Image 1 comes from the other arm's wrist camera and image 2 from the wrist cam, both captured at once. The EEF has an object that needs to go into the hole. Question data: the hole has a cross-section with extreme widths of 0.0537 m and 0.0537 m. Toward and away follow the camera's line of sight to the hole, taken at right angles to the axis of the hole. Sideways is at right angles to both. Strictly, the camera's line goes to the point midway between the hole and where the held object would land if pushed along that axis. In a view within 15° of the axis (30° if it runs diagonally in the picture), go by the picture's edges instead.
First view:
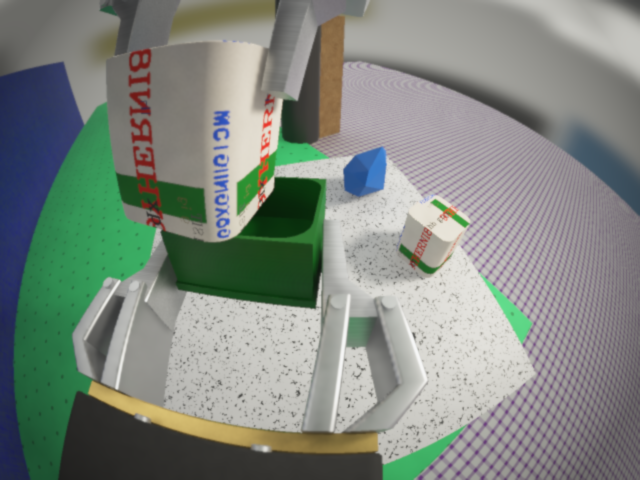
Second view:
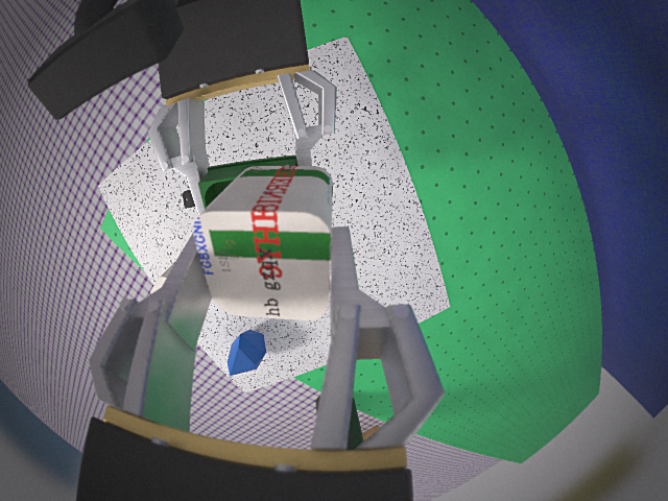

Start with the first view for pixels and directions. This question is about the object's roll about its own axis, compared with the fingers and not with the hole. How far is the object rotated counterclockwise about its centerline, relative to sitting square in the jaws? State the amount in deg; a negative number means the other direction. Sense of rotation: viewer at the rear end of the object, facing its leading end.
-4
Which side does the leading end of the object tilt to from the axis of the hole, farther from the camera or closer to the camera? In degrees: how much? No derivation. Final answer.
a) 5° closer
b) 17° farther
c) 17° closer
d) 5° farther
d
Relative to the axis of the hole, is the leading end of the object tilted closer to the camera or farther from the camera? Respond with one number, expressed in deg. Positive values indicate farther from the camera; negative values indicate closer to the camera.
5
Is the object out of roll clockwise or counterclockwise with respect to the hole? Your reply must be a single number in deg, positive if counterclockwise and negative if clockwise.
-4
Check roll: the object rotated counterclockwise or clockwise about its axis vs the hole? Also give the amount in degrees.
clockwise, 4°
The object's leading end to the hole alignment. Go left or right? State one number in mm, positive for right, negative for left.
21
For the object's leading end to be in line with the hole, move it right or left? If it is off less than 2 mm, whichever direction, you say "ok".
right
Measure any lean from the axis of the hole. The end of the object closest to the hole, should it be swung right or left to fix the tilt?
It should be swung right.
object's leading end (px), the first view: (201, 196)
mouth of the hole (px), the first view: (253, 199)
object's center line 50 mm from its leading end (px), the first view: (200, 70)
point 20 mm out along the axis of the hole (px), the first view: (249, 152)
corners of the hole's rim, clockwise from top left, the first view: (164, 229), (222, 176), (323, 179), (308, 240)
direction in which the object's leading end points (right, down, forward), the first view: [-0.16, 0.79, 0.59]
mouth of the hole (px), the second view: (253, 220)
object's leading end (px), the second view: (286, 210)
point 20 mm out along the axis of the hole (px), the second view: (248, 238)
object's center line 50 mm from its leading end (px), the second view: (266, 262)
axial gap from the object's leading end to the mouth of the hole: 4 mm
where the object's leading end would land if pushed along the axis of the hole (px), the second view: (286, 207)
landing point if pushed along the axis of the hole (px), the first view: (202, 205)
